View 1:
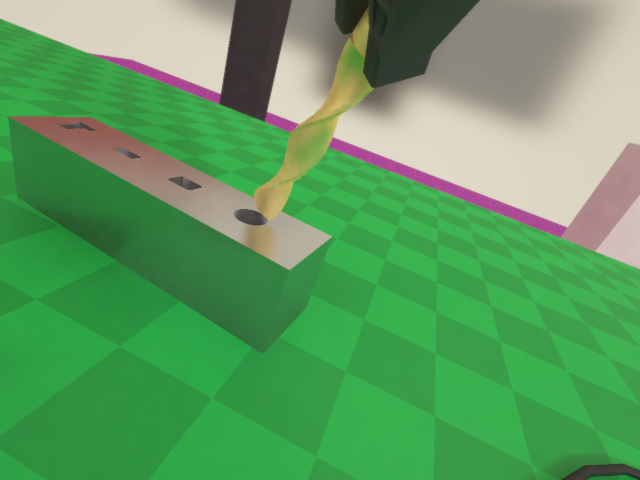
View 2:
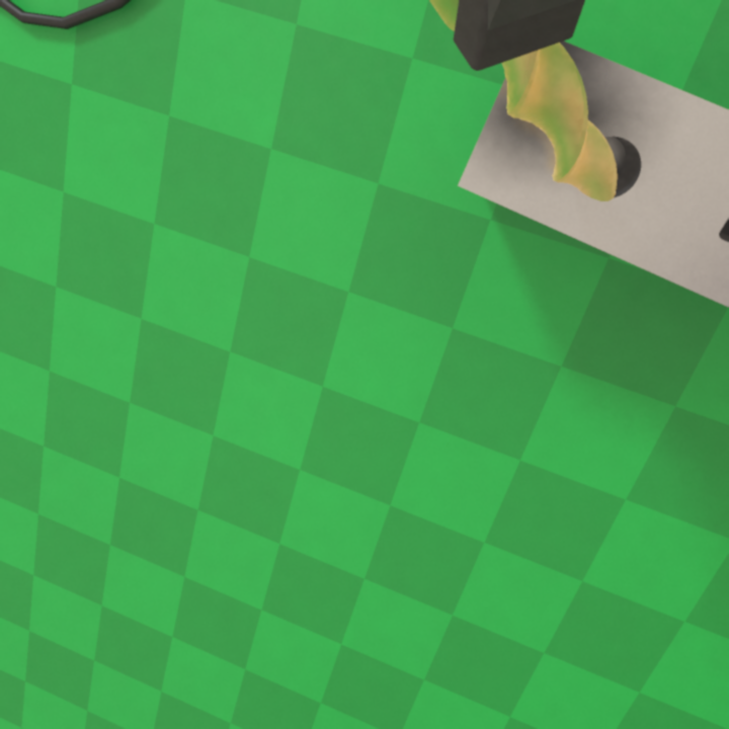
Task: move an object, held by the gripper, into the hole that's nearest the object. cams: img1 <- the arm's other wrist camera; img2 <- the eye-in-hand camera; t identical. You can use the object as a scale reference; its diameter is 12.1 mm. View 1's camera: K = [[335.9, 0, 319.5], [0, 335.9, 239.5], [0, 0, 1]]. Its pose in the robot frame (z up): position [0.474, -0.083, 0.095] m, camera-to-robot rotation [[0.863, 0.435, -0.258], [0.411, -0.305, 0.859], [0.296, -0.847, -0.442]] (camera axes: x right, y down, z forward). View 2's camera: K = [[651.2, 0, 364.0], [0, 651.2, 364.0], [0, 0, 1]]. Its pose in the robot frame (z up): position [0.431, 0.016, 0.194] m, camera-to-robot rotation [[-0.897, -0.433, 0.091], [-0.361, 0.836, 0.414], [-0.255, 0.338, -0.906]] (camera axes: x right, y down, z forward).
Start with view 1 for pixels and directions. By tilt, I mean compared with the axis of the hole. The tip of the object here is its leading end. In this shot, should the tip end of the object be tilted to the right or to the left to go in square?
It should be tilted to the right.

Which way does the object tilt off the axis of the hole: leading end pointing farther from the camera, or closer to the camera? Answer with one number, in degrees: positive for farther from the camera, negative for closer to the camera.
27

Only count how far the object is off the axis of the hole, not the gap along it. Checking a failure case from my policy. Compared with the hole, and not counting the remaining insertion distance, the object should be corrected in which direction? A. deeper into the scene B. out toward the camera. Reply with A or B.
B
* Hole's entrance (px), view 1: (250, 216)
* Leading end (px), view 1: (263, 207)
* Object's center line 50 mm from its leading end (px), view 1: (331, 109)
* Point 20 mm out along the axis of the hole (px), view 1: (262, 167)
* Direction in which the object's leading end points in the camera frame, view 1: [-0.50, 0.48, 0.72]
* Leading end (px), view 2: (591, 182)
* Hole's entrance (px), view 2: (609, 168)
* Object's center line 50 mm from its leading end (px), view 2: (527, 65)
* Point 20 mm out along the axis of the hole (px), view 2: (617, 175)
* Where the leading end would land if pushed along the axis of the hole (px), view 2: (590, 181)
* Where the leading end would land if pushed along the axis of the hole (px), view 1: (261, 216)
